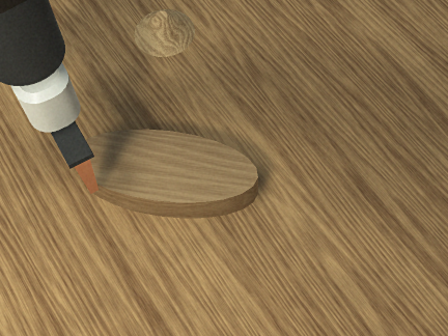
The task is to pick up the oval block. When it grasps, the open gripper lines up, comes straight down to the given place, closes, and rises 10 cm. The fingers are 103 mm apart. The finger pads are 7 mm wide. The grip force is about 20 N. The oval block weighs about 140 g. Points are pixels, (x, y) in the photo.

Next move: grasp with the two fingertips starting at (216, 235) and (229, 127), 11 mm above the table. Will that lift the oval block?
Yes
